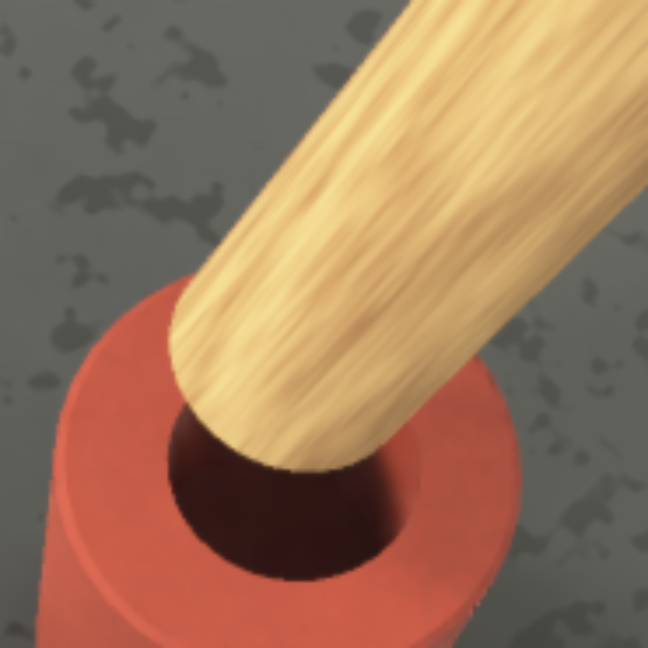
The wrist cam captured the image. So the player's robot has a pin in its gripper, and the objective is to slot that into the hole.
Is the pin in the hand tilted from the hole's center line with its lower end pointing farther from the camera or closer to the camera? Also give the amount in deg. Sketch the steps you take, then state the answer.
Lower end at x=292, y=358
30 mm back along its center line: x=604, y=11
If it were straight, that would be at x=393, y=40
The difference has a component of 112.2 px farther from the camera
At about 26.83 px/mm, that's 112.2 / 26.83 = 4.2 mm
Its upper end leans asin(4.2 / 30) = 8° that way, so its lower end points closer to the camera
=> 8° closer
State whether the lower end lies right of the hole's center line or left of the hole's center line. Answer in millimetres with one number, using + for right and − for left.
-1.5
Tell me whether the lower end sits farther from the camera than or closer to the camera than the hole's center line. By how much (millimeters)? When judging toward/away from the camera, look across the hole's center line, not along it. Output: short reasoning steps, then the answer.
Lower end at x=292, y=358, hole at x=296, y=464
Gap along the axis ≈ 6.8 mm
Pushed straight in, it lands at x=276, y=411
Its miss has a component of 44.5 px farther from the camera
Scale that way ≈ 21.64 px/mm
Offset = 44.5 / 21.64 = 2.1 mm
=> 2.1 mm farther
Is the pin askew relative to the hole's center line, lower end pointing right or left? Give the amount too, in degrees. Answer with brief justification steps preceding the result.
Lower end at x=292, y=358
30 mm back along its center line: x=604, y=11
If it were straight, that would be at x=393, y=40
The difference has a component of 192.4 px right
At about 31.67 px/mm, that's 192.4 / 31.67 = 6.1 mm
Its upper end leans asin(6.1 / 30) = 12° that way, so its lower end points left
=> 12° left
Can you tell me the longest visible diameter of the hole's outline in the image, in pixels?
255
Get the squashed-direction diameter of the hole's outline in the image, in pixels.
229
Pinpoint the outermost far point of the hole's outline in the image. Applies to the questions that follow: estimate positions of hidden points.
x=332, y=356
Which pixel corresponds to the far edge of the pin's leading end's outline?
x=323, y=259
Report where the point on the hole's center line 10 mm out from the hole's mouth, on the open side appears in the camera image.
x=323, y=388
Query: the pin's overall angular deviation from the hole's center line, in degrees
14
